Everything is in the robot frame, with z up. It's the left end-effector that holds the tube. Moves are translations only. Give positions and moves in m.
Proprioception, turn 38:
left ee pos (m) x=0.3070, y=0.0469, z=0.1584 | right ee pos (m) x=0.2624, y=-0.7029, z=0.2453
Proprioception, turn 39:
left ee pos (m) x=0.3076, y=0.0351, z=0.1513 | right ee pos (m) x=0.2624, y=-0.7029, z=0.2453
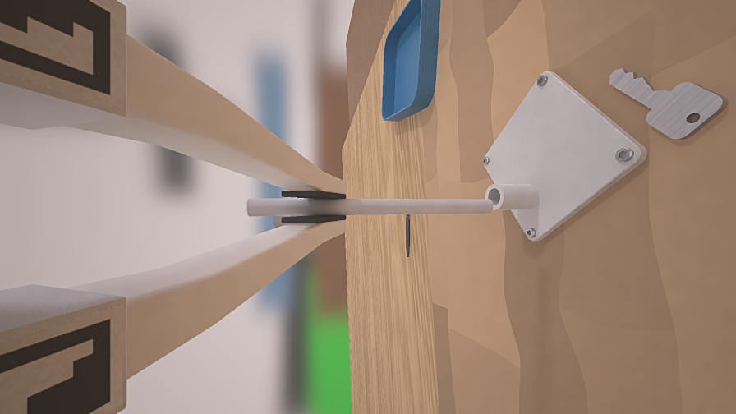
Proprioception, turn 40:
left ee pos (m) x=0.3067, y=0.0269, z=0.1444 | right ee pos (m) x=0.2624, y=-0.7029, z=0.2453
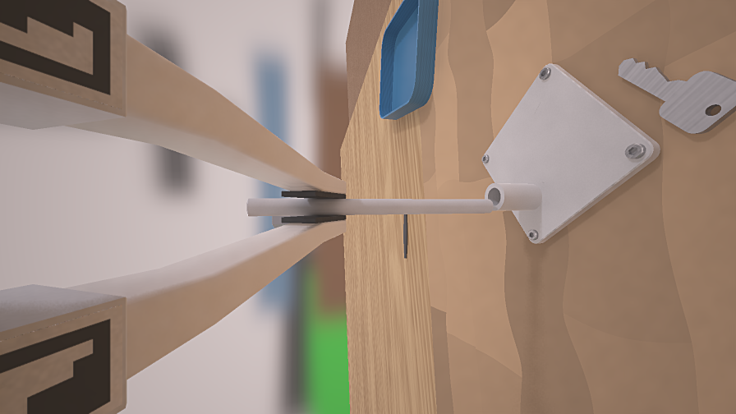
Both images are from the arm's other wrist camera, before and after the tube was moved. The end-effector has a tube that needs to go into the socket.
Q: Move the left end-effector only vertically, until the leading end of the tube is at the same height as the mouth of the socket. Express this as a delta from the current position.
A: x=0.0000, y=0.0000, z=-0.0043
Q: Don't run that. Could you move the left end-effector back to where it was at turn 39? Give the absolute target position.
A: x=0.3076, y=0.0351, z=0.1513
